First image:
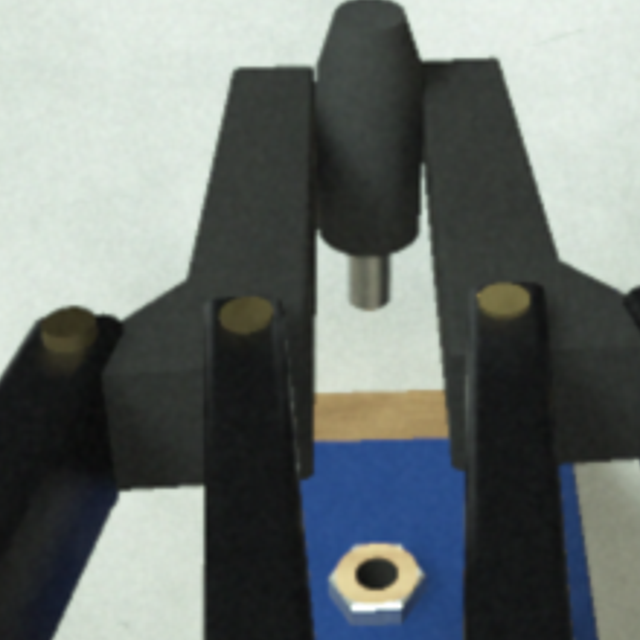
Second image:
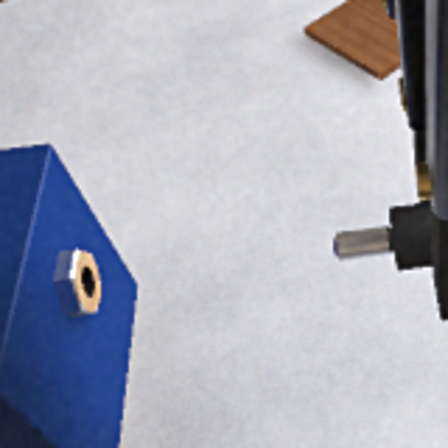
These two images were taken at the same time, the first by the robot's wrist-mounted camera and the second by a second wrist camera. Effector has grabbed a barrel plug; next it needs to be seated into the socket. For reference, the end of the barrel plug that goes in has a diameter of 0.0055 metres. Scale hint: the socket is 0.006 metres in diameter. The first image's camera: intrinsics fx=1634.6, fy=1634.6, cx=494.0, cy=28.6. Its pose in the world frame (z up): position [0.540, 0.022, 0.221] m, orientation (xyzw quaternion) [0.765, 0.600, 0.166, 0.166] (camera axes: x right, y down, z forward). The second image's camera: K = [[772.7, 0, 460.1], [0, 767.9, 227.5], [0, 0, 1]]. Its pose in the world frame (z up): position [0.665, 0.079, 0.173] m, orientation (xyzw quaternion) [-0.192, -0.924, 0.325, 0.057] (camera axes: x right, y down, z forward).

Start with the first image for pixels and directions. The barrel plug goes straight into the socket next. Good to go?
Yes. It's lined up and straight, so slide it straight in.
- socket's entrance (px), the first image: (376, 574)
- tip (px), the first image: (369, 301)
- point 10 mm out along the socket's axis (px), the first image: (375, 517)
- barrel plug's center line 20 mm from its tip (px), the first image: (369, 162)
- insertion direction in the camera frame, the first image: [-0.01, 0.89, 0.45]
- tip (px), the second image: (334, 247)
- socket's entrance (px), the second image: (88, 281)
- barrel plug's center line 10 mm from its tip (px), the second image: (387, 240)
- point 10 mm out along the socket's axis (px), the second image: (144, 273)
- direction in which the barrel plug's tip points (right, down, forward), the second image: [-0.99, 0.14, -0.05]
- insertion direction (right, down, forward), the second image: [-0.99, 0.14, -0.09]
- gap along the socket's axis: 45 mm
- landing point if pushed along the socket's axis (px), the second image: (88, 281)
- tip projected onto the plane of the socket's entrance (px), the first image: (376, 573)
